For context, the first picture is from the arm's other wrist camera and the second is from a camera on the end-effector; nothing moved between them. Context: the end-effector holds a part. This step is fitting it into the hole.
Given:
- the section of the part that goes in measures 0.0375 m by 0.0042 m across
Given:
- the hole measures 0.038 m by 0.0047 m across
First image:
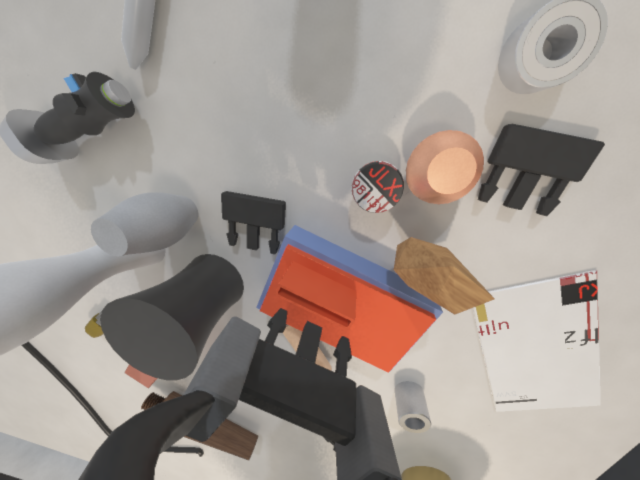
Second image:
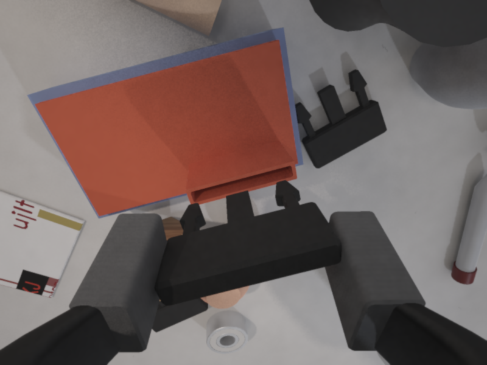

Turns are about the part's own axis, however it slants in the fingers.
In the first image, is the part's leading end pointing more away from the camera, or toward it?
away
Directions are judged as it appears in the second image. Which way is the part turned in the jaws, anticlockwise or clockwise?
anticlockwise
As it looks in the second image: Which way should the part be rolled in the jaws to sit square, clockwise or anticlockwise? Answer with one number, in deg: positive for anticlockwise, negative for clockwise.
-13
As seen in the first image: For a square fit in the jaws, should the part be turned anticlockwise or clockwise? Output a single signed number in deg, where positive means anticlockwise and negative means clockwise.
-13
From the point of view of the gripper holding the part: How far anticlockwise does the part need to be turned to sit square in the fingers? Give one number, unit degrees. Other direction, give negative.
-13
